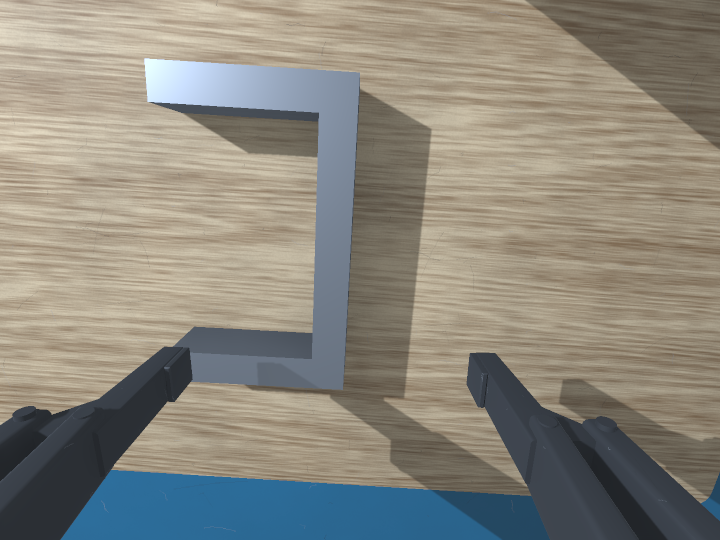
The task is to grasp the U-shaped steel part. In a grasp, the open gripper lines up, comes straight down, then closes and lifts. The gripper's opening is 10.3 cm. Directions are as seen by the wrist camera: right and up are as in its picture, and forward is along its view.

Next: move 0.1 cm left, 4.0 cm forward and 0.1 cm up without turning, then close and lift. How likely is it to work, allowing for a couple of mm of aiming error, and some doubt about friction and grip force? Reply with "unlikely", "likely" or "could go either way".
unlikely

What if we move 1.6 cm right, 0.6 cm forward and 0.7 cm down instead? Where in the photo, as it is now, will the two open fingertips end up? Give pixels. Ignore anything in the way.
(239, 377) and (503, 382)
